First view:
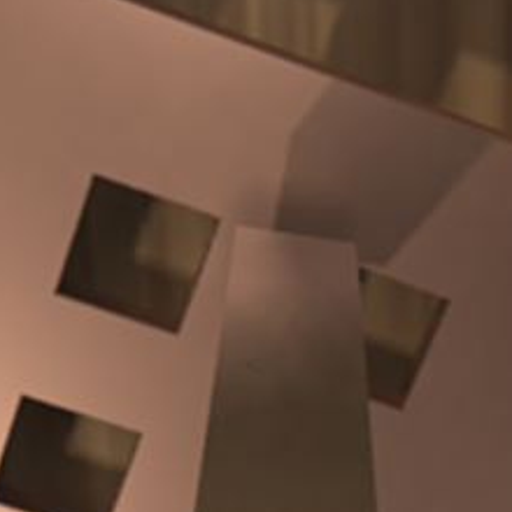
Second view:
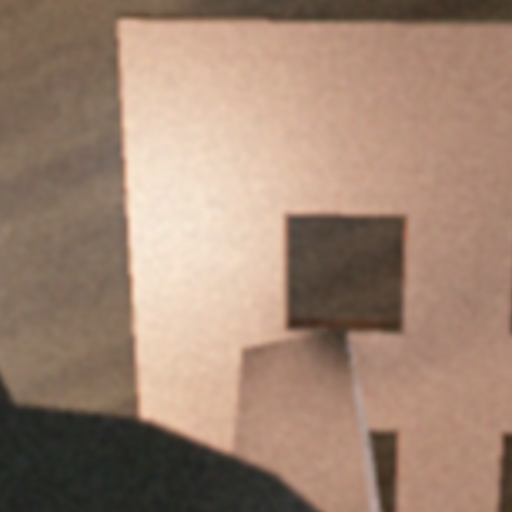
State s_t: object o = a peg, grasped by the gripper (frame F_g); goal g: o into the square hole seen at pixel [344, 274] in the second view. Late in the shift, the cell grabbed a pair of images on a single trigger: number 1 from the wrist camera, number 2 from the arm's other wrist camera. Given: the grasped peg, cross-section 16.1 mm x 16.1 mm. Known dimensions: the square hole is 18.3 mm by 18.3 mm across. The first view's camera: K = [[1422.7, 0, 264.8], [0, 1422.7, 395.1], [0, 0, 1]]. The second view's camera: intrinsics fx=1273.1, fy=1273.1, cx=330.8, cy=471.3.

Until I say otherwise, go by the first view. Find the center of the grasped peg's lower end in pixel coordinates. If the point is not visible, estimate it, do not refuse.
(287, 287)
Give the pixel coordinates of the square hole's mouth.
(367, 336)
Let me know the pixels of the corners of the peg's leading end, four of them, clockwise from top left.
(242, 230), (348, 246), (330, 343), (228, 328)
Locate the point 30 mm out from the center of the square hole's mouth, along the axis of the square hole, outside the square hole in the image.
(386, 419)
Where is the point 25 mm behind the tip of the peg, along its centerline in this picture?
(283, 363)
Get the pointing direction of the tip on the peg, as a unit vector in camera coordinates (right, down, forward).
[0.03, -0.43, 0.90]
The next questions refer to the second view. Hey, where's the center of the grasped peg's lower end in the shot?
(305, 383)
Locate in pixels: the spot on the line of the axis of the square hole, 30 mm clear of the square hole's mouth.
(339, 336)
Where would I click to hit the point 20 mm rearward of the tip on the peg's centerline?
(306, 437)
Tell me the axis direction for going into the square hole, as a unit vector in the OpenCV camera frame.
[0.03, -0.41, 0.91]
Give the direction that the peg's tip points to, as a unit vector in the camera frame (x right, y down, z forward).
[-0.03, -0.43, 0.90]
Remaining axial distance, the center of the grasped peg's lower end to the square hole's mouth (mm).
8.9 mm
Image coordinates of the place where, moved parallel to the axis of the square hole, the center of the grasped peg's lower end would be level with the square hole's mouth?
(308, 364)
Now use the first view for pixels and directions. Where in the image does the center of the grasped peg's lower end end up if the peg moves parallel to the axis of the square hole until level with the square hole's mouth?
(285, 267)
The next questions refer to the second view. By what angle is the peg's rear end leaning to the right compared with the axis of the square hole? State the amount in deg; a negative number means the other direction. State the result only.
3.7
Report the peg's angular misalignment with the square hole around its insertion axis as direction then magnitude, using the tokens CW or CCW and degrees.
CCW 11.8
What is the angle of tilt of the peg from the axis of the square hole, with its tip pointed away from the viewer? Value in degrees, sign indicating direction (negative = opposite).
-0.8
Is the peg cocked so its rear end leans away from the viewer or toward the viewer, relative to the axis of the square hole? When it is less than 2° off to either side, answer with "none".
none
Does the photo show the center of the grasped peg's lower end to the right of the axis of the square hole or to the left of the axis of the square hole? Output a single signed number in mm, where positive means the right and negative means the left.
-4.1
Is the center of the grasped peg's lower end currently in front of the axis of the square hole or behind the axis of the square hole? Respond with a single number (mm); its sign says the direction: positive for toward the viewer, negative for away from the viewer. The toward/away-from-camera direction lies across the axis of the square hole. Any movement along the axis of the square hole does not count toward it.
-15.3
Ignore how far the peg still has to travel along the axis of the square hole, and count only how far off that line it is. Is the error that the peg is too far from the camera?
Yes
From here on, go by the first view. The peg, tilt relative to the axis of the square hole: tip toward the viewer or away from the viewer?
toward
